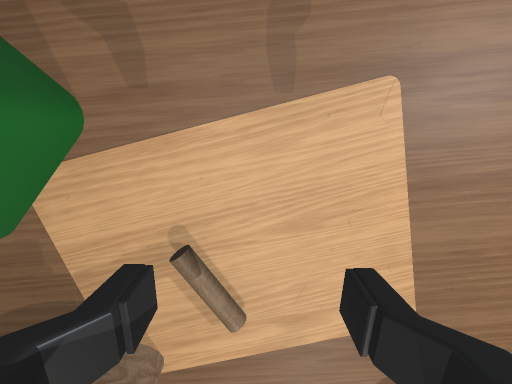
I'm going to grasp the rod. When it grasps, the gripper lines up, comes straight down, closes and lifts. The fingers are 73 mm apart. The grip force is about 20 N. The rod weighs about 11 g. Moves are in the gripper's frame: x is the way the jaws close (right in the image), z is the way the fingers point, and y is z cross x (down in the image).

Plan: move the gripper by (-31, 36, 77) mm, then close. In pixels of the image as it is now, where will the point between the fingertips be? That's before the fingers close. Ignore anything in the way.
(209, 258)

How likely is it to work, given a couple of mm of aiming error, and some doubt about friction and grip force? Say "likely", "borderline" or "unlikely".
likely

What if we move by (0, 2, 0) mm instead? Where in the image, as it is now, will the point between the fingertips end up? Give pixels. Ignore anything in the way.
(249, 291)

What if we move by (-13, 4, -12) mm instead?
(210, 322)

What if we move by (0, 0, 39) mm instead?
(250, 240)

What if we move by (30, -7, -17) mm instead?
(344, 305)

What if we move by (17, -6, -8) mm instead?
(296, 289)

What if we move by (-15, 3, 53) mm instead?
(226, 233)

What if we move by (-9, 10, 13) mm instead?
(230, 287)
